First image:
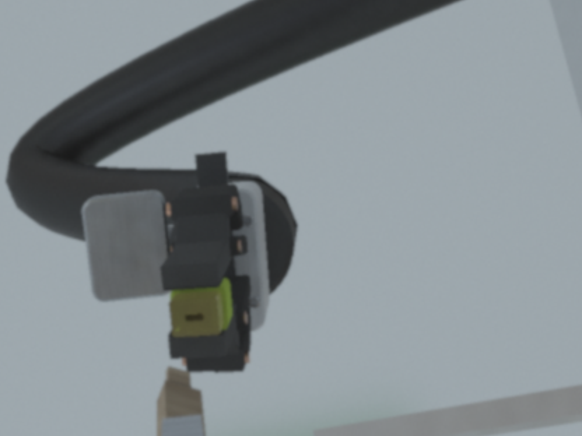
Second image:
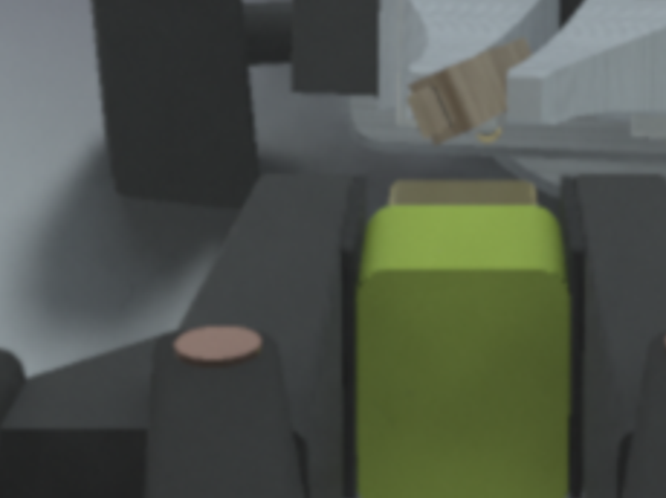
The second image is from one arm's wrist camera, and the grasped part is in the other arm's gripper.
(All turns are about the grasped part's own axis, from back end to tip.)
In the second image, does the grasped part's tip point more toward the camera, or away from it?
toward

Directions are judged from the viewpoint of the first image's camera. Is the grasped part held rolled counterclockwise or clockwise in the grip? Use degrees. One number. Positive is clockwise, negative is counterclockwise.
+26

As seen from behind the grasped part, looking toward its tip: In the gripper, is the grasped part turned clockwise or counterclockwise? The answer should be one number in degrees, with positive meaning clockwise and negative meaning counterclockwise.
+26

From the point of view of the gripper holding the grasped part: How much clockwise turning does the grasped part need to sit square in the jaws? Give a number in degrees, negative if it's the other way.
-26
